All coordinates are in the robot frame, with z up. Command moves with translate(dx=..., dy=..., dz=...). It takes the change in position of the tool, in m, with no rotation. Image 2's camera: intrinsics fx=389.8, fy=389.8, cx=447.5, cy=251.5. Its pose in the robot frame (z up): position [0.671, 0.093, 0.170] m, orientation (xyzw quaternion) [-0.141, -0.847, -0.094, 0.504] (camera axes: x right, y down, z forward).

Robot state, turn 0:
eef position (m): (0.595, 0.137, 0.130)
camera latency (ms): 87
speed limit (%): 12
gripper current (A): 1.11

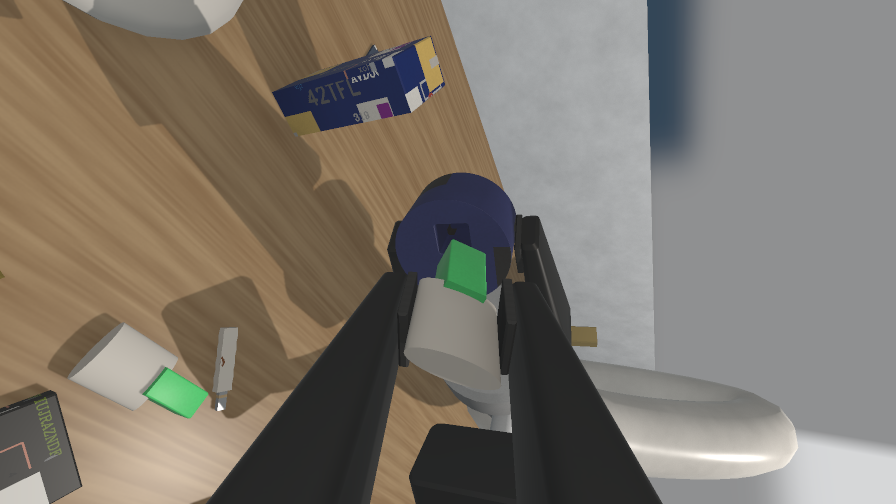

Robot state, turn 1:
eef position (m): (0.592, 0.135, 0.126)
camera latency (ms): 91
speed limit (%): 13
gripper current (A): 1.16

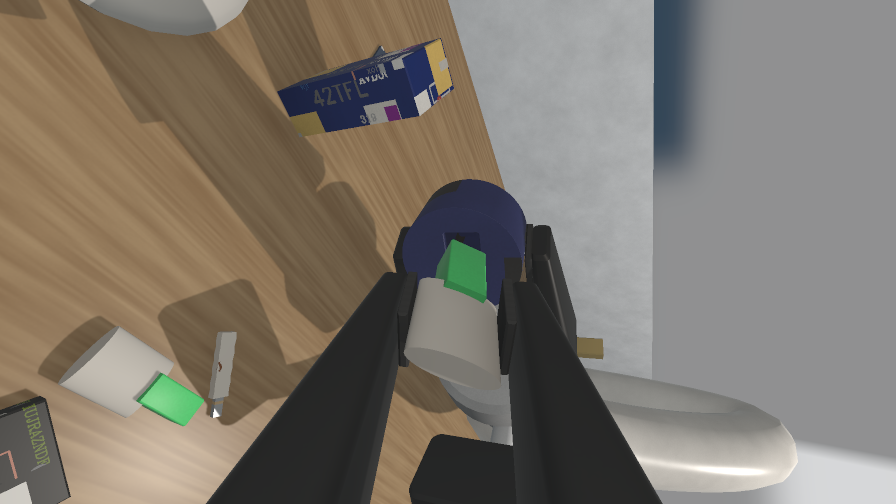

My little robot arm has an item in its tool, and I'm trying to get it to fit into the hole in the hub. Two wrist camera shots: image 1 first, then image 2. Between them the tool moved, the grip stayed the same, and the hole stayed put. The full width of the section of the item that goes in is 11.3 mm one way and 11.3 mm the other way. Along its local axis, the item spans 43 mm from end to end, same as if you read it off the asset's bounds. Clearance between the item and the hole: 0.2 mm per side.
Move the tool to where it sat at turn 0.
translate(dx=0.003, dy=0.002, dz=0.004)
